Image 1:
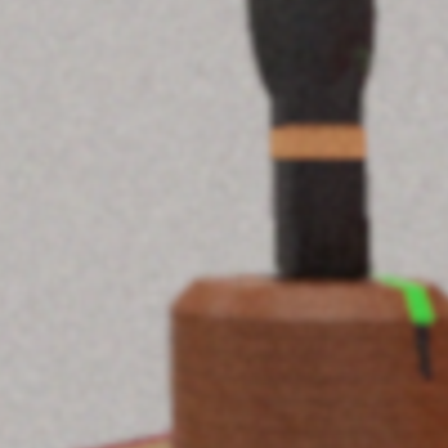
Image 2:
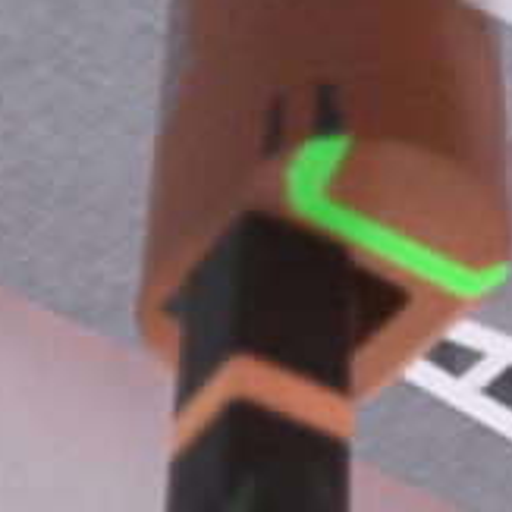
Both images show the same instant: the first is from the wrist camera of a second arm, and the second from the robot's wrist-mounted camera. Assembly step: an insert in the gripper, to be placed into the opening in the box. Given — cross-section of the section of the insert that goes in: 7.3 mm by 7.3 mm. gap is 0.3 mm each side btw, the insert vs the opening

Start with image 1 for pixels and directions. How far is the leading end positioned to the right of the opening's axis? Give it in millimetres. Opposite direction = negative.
0.2
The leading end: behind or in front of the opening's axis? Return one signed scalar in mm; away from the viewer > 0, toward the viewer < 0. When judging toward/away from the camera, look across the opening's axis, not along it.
4.5
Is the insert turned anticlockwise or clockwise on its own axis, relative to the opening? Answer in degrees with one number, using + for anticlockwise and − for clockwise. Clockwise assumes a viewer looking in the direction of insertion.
4
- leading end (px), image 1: [322, 274]
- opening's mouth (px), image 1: [320, 280]
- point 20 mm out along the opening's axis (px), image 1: [309, 46]
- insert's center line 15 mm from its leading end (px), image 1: [315, 104]
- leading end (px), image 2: [269, 263]
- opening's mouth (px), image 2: [320, 304]
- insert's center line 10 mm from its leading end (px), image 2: [261, 412]
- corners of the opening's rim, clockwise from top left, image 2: [222, 313], [302, 236], [419, 294], [337, 369]
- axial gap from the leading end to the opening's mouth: 0.2 mm
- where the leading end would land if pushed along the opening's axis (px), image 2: [269, 261]
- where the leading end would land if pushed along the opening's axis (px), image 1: [322, 275]
